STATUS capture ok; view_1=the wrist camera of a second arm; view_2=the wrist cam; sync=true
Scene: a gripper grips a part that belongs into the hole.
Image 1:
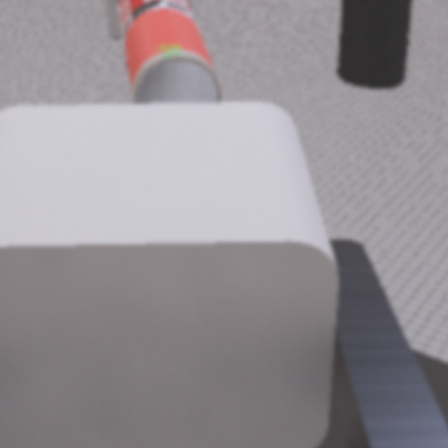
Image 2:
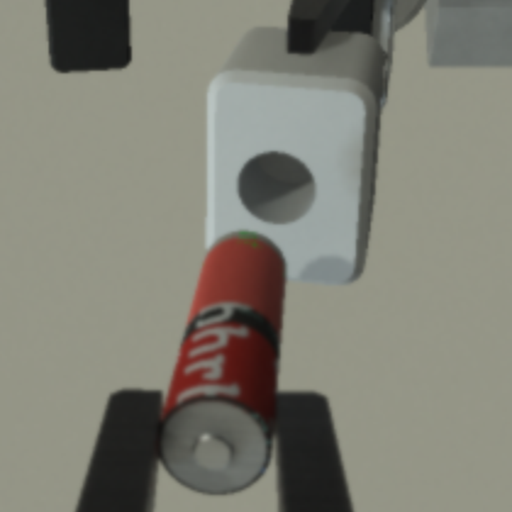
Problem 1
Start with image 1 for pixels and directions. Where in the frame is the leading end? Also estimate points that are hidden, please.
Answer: (177, 98)
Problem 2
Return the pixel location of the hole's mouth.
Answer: (145, 184)
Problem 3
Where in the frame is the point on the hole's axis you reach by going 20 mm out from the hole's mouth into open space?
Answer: (145, 114)
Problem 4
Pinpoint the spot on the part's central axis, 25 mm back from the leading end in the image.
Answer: (163, 46)
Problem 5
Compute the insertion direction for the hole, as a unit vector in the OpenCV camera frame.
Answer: [0.01, 0.39, -0.92]
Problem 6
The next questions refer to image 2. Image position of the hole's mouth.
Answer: (276, 188)
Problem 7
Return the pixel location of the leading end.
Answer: (245, 268)
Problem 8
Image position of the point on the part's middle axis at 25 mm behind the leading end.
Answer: (231, 343)
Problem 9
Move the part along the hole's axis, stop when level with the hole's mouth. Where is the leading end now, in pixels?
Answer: (265, 212)
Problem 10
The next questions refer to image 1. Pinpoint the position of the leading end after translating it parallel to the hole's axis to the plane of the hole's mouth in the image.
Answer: (183, 172)
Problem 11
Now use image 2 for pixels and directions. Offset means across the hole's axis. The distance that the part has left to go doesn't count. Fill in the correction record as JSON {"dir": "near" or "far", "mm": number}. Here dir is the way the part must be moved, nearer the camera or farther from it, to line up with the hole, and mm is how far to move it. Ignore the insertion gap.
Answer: {"dir": "near", "mm": 6}
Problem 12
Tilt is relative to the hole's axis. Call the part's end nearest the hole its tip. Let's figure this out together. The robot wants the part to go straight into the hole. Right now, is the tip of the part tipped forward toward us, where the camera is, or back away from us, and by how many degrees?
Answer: Back away from us, 5 degrees.
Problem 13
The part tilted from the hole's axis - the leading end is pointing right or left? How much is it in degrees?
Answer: 5° left
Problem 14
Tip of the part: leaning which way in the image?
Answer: Left
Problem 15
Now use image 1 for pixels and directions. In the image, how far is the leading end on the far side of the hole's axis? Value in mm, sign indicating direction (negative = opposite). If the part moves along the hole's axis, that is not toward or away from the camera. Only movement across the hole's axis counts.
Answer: -2
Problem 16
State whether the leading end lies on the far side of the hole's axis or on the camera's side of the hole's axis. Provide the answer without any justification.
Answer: Camera's side
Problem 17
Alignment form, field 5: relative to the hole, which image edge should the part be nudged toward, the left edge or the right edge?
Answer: Left edge
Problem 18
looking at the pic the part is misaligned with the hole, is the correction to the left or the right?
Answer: to the left
